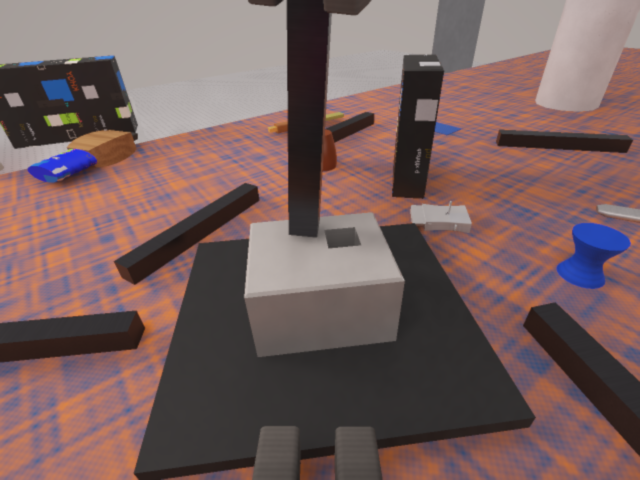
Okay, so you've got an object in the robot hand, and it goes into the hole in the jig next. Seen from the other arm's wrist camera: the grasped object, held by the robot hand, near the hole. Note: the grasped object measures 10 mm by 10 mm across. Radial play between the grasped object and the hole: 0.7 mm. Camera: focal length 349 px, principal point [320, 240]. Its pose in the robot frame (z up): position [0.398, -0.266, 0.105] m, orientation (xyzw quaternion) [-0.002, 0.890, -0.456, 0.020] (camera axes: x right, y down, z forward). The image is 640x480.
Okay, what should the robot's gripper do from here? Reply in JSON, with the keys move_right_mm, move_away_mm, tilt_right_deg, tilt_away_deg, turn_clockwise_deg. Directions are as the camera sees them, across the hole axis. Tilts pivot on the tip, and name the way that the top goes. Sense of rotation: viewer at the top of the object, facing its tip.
{"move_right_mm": 13.2, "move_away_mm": -3.9, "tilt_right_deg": -5, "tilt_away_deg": 2, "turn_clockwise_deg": -12}
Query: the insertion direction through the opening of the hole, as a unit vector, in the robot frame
[0.00, 0.00, -1.00]
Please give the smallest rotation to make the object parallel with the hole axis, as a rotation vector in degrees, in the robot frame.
[2, 5, 0]
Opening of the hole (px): [342, 237]
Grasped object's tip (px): [304, 227]
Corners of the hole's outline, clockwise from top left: [324, 229], [355, 227], [361, 245], [328, 248]
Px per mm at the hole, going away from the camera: 1.7
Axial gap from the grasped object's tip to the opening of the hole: 2.0 mm
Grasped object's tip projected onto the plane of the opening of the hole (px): [304, 232]
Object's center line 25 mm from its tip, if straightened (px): [299, 161]
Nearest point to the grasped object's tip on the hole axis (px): [342, 232]
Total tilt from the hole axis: 5.2°
